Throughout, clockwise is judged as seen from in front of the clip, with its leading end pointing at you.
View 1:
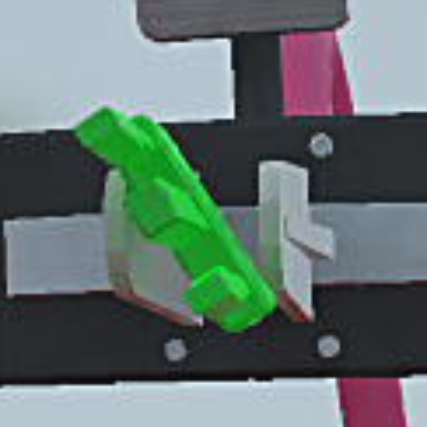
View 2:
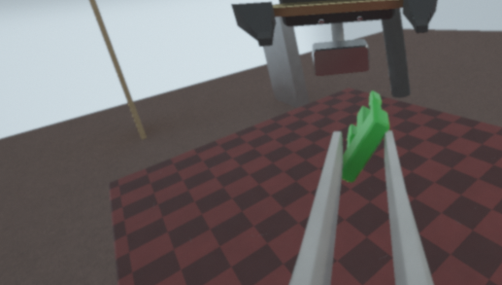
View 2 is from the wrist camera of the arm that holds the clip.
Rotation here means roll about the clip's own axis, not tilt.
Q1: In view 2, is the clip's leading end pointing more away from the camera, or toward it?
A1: Away
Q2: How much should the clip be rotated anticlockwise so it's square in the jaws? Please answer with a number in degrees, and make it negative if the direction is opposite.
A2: -31
